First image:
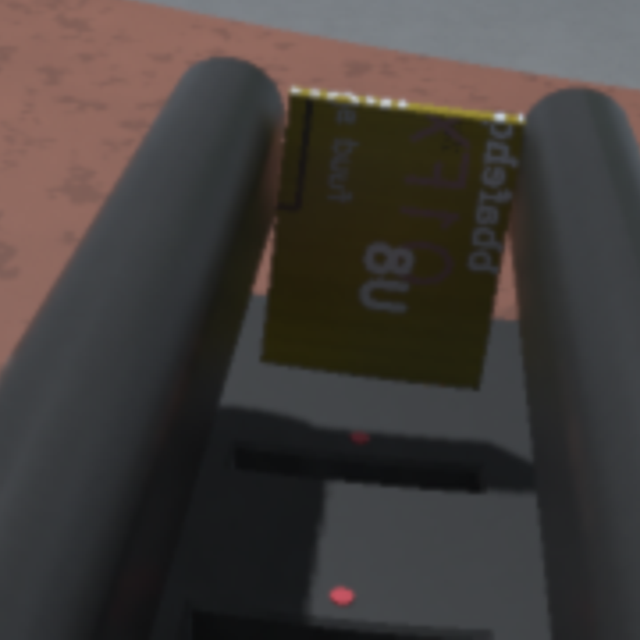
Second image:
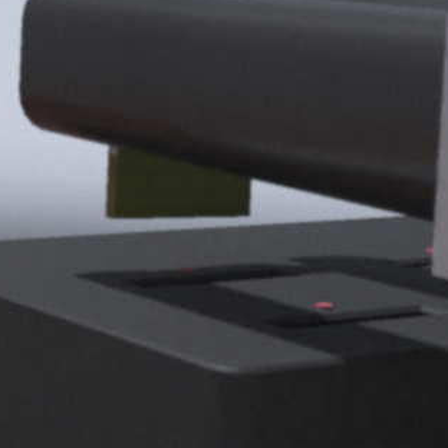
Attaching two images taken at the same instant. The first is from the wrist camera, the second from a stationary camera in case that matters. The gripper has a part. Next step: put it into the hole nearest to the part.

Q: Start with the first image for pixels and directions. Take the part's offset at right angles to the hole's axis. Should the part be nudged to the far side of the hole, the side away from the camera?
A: No
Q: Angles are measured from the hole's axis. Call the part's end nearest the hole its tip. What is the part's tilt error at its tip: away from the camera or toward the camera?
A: The tip is off by 2° toward the camera.
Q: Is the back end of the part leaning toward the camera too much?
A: No
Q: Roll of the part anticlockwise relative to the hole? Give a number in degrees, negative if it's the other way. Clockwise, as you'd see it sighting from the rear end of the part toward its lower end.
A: 0
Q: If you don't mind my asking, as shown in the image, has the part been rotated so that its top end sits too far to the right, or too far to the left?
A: Its top end sits 2° too far to the right.
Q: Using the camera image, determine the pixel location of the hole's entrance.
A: [356, 468]
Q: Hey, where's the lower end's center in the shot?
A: [370, 374]
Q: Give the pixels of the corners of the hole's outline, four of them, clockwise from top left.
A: [236, 442], [479, 467], [480, 490], [230, 464]
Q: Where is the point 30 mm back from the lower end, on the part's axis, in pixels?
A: [405, 123]
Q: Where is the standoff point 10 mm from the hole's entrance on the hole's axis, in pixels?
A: [364, 393]
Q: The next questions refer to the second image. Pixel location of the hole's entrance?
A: [213, 278]
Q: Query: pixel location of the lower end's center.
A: [179, 217]
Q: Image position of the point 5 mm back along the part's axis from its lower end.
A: [180, 182]
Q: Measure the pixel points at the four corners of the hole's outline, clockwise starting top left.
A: [126, 281], [276, 269], [297, 275], [146, 287]
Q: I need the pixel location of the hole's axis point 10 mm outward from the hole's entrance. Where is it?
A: [216, 205]
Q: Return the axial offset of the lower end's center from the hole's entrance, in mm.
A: 7 mm
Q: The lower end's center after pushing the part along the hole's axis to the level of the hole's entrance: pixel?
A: [177, 267]
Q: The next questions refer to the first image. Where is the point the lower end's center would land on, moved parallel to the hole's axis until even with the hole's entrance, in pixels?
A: [364, 426]
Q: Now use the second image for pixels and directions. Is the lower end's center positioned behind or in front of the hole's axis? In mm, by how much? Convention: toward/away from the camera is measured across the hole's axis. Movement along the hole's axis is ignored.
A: behind, 7 mm
